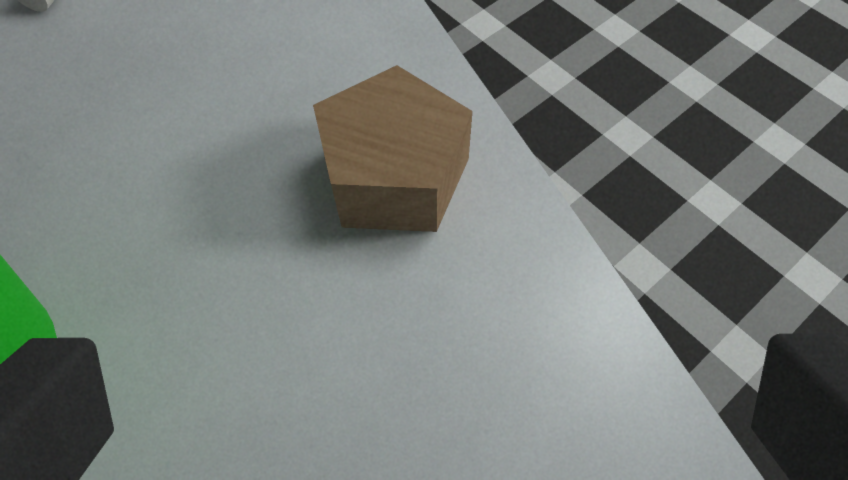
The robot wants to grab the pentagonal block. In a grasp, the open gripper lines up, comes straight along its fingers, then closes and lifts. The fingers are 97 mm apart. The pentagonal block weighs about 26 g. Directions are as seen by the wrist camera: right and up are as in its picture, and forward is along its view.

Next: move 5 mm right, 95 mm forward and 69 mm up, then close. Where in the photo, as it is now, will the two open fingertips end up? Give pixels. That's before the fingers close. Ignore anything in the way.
(280, 83) and (607, 80)

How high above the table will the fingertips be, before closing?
38 mm

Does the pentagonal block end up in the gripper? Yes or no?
No

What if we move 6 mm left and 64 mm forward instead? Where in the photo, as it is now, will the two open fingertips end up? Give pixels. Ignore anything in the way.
(209, 328) and (599, 325)
